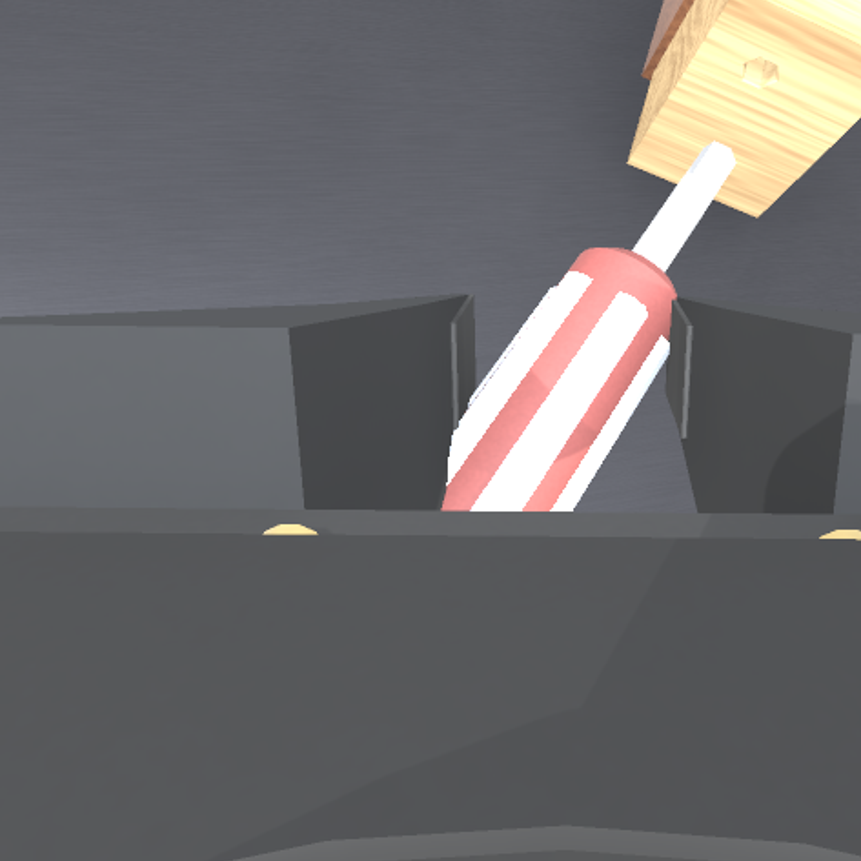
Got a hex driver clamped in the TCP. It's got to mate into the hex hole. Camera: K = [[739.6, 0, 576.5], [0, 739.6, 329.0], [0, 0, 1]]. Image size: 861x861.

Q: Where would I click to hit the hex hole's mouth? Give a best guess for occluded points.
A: [759, 73]
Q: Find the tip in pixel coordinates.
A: [720, 154]
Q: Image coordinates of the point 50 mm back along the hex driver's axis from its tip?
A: [594, 342]
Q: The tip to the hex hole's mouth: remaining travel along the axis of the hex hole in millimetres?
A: 27 mm
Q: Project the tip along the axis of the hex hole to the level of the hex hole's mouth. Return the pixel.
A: [741, 60]
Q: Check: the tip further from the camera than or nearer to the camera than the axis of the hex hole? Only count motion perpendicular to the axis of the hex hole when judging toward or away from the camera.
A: Nearer
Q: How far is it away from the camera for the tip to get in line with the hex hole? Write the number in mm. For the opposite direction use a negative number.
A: 3
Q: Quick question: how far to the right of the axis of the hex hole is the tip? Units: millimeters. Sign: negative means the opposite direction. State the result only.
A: -4
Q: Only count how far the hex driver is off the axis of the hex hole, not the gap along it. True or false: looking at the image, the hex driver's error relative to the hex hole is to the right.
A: False
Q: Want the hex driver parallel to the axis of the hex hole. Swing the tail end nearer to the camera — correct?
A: No
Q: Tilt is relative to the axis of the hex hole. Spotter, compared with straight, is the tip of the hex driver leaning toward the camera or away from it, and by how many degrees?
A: Away from the camera, 2.0°
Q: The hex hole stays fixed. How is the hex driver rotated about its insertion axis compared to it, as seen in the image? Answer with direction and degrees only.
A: counterclockwise 16.5 degrees
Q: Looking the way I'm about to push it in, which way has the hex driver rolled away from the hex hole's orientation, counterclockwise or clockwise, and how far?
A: Counterclockwise, 16.5°.
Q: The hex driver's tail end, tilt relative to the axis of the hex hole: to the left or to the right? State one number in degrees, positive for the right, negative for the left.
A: -16.9
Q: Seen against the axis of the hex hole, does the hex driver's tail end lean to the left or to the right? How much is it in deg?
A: Left, 16.9°
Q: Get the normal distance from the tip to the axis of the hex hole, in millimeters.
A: 5 mm
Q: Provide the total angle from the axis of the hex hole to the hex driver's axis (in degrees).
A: 17.1°
